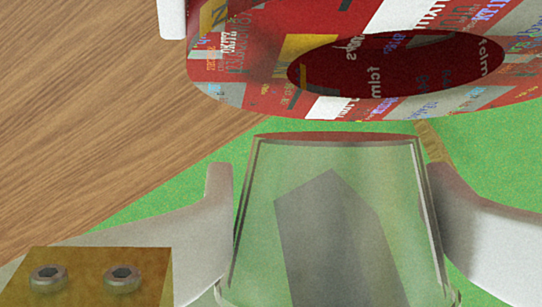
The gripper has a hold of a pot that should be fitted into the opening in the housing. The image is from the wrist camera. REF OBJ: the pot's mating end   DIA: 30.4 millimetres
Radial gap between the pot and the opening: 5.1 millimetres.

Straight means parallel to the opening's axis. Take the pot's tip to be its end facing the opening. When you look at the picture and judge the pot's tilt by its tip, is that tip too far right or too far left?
The tip is too far right.

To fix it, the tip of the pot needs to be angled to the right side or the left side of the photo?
It needs to be angled to the left side.

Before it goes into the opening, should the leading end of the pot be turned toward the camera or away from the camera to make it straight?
away

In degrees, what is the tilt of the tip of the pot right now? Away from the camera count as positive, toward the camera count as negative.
-16°

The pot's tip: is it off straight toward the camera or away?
Toward, by 16°.

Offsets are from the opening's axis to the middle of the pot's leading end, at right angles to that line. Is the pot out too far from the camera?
No

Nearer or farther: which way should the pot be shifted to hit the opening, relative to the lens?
Farther

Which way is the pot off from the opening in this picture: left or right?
left
